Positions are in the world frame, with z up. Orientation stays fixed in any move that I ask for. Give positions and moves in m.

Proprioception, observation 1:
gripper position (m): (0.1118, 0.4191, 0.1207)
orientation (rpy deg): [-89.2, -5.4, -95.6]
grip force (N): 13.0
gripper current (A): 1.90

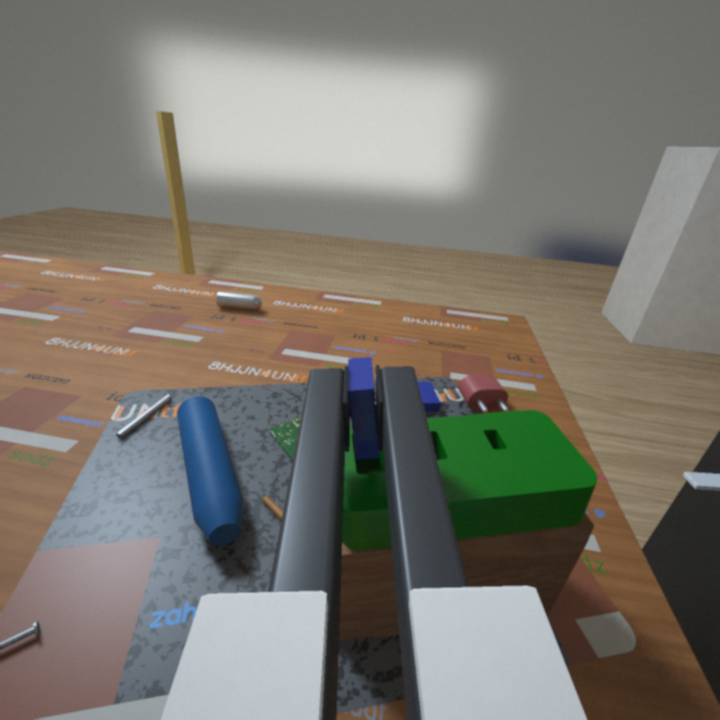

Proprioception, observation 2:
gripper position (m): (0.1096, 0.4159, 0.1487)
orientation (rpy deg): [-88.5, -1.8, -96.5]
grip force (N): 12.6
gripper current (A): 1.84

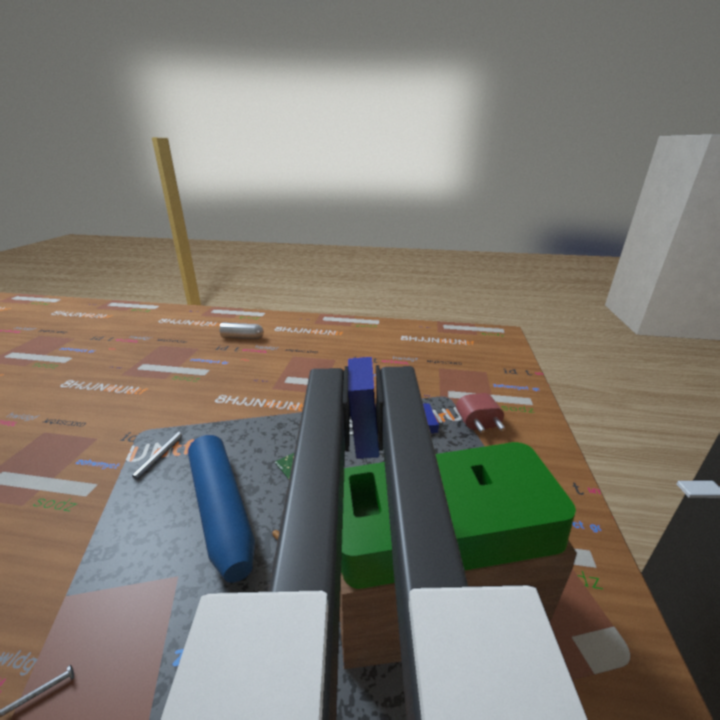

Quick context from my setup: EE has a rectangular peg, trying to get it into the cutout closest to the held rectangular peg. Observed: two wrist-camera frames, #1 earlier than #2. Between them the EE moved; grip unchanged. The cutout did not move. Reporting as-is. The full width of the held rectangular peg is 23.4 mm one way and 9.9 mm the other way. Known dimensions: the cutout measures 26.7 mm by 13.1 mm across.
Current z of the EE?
0.1487 m

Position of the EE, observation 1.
(0.1118, 0.4191, 0.1207)

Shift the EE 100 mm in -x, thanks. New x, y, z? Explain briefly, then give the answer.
Now at (0.1096, 0.4159, 0.1487)
Move by (-0.1000, 0.0000, 0.0000)
x: 0.1096 - 0.1000 = 0.0096
y: 0.4159 + 0.0000 = 0.4159
z: 0.1487 + 0.0000 = 0.1487
Final answer: (0.0096, 0.4159, 0.1487)
